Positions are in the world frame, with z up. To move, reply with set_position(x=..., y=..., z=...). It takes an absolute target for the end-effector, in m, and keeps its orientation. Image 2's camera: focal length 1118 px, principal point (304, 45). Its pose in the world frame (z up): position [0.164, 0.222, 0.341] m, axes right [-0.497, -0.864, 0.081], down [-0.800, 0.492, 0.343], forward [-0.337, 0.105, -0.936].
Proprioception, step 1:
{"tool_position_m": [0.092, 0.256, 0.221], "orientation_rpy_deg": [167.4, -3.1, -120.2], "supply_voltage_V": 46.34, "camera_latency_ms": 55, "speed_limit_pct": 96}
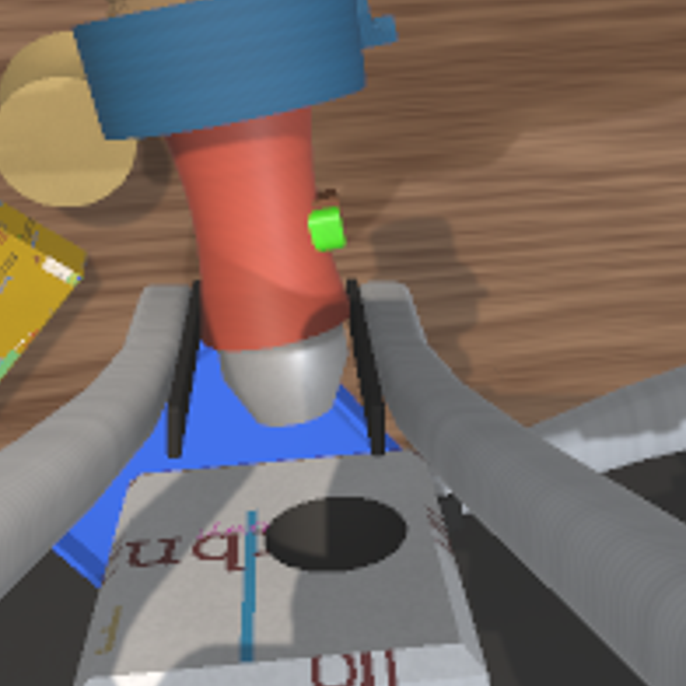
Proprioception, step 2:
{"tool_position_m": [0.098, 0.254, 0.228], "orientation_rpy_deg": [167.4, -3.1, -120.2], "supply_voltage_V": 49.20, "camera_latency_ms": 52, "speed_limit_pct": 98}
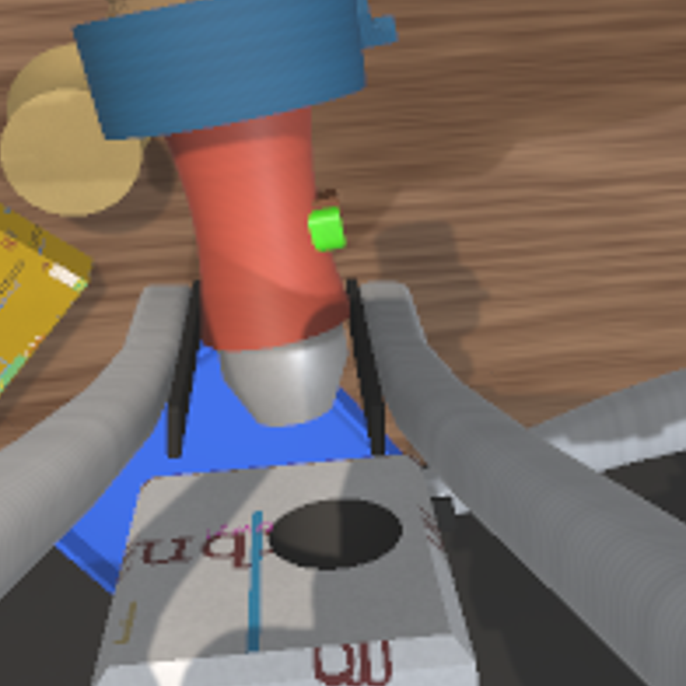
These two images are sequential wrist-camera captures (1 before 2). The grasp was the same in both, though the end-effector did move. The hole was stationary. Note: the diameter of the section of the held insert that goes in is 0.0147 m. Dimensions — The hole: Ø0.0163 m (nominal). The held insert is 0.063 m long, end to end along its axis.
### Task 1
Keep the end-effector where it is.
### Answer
set_position(x=0.098, y=0.254, z=0.228)
